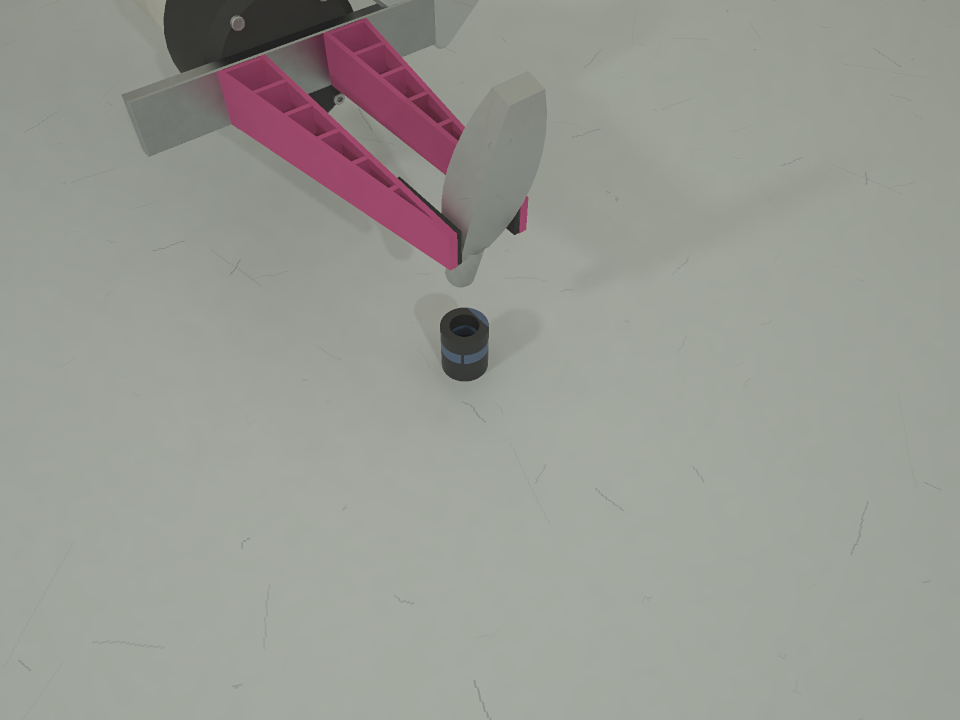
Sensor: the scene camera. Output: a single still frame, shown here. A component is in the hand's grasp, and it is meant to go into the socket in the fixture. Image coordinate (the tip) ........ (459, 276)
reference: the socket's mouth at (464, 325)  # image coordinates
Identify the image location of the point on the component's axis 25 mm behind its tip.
(472, 233)
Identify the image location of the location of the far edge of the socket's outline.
(464, 314)
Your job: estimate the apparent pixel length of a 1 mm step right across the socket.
2.8
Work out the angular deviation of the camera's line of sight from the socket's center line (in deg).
41
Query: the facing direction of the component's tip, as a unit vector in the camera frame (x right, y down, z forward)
[-0.18, 0.44, 0.88]
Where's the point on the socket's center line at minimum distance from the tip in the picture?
(463, 275)
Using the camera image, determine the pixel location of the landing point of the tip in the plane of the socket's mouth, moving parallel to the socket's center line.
(460, 326)
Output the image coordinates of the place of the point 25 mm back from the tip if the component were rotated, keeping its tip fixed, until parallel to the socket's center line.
(458, 219)
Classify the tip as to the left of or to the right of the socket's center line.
left
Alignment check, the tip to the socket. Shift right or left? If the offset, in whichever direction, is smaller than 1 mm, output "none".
right
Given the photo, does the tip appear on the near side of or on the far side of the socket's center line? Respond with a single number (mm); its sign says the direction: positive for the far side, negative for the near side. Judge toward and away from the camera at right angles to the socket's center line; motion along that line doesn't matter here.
-1
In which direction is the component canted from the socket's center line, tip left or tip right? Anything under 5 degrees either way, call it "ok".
left
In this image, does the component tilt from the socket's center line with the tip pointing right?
no
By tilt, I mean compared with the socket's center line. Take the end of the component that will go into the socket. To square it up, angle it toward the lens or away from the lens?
Toward the lens
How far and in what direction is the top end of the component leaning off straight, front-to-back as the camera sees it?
13° toward the camera
